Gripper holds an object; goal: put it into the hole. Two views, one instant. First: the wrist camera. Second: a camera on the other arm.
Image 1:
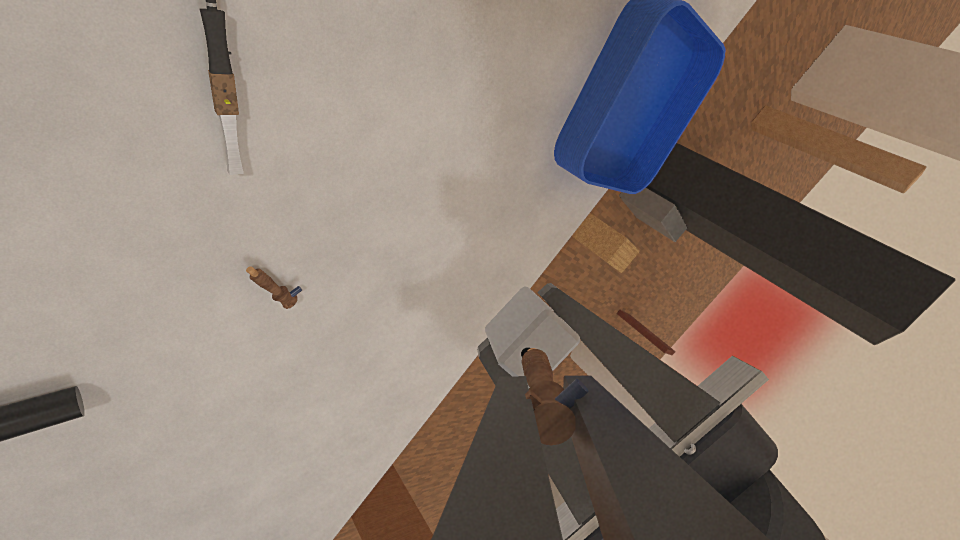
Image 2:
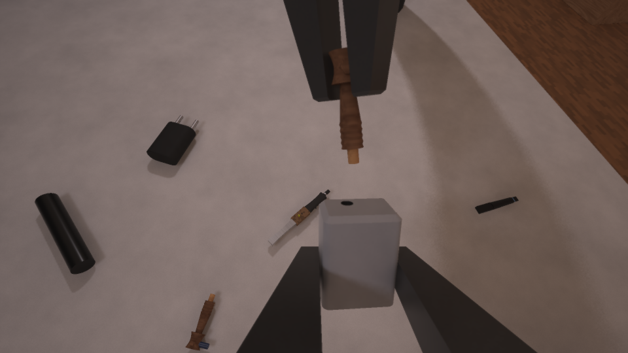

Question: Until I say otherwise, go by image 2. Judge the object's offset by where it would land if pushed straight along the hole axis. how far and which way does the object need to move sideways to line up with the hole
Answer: 2 mm left

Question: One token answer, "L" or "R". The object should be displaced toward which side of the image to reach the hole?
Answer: L

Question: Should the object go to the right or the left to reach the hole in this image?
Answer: The left

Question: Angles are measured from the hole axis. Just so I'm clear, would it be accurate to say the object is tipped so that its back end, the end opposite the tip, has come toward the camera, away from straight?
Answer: No

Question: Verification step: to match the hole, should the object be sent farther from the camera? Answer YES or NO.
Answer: NO

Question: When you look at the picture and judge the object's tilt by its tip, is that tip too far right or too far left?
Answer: The tip is too far right.

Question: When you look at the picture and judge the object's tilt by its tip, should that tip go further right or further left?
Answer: The tip should go further left.

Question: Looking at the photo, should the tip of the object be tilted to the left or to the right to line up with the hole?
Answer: To the left.
